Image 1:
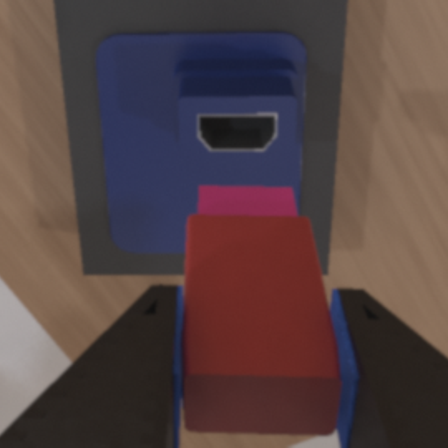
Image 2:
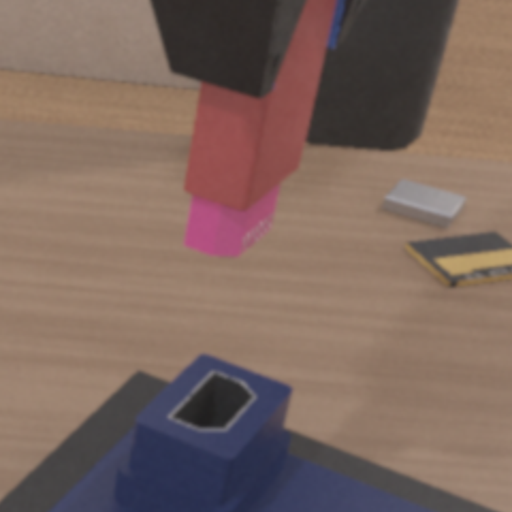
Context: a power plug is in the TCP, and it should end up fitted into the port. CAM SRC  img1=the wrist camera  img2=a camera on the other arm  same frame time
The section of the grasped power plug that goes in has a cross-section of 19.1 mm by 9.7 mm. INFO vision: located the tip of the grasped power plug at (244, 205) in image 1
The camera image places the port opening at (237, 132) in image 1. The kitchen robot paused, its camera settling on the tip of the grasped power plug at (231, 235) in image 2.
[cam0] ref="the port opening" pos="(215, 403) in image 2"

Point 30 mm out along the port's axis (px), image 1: (242, 201)
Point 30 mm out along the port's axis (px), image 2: (242, 272)
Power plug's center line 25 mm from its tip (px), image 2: (256, 106)
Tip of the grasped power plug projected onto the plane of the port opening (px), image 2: (199, 396)
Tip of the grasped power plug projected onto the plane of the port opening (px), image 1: (237, 120)

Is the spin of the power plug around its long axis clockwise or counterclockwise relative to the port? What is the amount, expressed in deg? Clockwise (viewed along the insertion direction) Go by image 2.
Clockwise, 2°

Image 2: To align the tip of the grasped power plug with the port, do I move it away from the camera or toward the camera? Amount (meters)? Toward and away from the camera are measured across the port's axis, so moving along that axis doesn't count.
Toward, 0.001 m

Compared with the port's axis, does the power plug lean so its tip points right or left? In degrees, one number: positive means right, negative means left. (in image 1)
0
